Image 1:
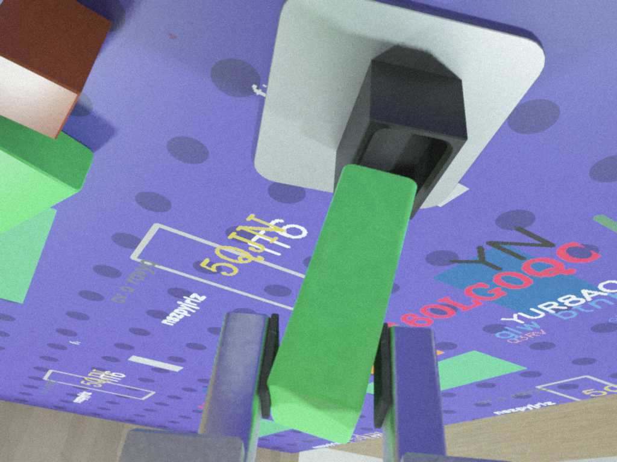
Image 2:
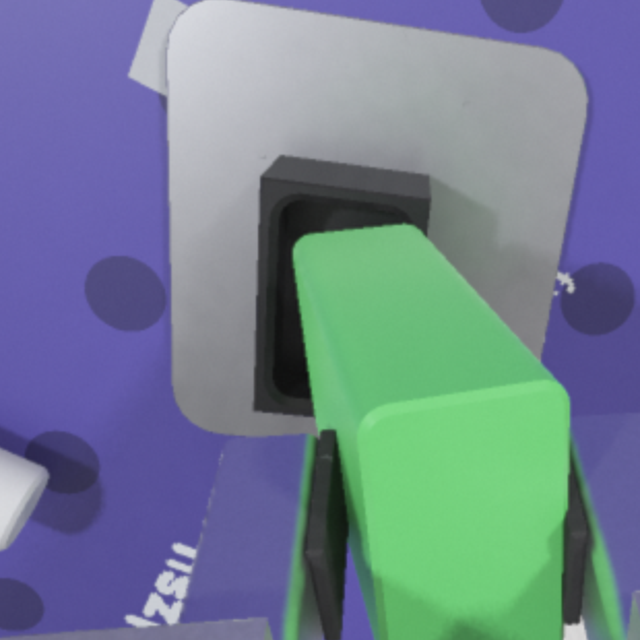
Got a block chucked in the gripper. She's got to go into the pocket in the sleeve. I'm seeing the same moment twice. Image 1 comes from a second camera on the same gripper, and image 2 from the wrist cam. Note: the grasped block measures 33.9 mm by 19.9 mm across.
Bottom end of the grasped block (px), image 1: (373, 207)
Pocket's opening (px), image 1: (393, 176)
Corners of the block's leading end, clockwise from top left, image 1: (346, 162), (416, 179), (395, 246), (338, 230)
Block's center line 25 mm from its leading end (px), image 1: (351, 281)
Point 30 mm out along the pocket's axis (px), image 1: (393, 265)
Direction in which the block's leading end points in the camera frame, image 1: [0.29, -0.80, 0.53]
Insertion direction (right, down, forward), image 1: [0.08, -0.85, 0.52]
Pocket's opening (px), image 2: (337, 311)
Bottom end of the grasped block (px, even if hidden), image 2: (367, 334)
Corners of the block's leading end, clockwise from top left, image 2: (295, 239), (417, 226), (430, 416), (322, 433)
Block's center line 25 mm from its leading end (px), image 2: (399, 399)
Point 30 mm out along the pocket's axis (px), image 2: (319, 379)
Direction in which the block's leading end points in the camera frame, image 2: [-0.28, -0.45, 0.85]
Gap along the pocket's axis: 12 mm
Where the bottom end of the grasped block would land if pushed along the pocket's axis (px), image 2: (371, 310)
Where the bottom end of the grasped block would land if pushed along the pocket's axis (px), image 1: (374, 174)
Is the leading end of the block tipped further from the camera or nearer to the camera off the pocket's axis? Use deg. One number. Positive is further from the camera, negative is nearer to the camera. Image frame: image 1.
3
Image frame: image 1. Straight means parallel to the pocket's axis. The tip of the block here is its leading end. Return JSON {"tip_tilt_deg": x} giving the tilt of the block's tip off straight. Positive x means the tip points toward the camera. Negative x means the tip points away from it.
{"tip_tilt_deg": -3}
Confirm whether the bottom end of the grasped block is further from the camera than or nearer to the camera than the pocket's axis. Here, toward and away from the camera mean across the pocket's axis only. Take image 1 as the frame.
Nearer
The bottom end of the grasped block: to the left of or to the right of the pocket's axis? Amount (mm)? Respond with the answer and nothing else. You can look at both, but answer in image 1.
6 mm left
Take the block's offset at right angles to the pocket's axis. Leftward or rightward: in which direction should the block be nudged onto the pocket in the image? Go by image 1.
Rightward
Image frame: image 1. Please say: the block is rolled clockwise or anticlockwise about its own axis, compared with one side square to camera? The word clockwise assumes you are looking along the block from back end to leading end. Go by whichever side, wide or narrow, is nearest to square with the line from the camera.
Anticlockwise
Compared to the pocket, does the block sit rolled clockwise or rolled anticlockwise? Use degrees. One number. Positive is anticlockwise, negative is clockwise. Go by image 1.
10
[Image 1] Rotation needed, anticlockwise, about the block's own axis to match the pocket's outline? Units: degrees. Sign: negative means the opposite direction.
-10
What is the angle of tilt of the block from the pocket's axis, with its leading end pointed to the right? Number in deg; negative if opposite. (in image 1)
12
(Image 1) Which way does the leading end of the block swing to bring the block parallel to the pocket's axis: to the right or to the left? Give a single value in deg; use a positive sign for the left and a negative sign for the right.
12
